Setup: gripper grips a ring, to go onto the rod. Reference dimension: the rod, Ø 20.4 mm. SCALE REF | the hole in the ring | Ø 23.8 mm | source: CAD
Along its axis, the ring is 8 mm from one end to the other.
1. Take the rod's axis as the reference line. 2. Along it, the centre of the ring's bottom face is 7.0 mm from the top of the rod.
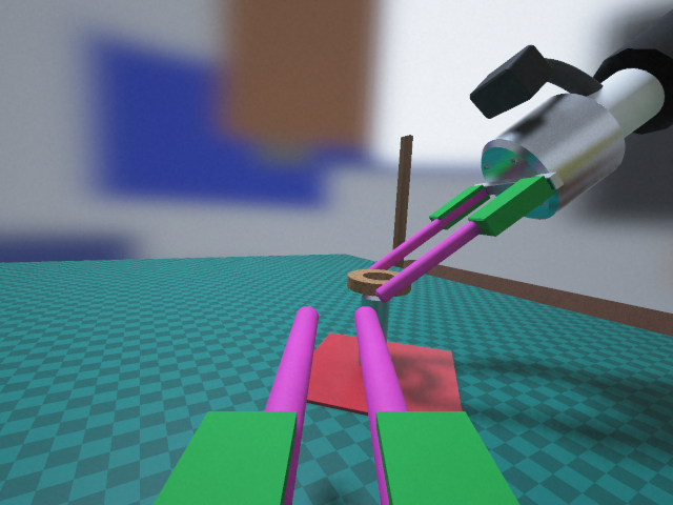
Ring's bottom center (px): (378, 287)
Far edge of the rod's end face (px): (376, 293)
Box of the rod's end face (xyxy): [361, 293, 390, 300]
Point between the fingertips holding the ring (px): (370, 287)
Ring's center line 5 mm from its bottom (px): (378, 280)
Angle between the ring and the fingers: 51.9 degrees
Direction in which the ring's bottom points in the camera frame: [-0.04, 0.99, 0.16]
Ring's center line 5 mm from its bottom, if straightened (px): (379, 280)
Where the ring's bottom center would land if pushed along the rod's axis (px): (377, 297)

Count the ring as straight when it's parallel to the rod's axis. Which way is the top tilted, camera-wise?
Toward the camera.

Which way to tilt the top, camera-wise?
Away from the camera.

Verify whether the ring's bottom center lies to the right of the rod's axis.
Yes

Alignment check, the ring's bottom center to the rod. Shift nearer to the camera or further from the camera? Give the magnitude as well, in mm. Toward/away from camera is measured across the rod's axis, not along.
Can't tell exactly from this view: somewhere between 8 mm nearer and 6 mm further. A closer look or another angle would help.

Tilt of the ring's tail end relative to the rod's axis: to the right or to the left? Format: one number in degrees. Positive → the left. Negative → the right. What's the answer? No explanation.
+0.1
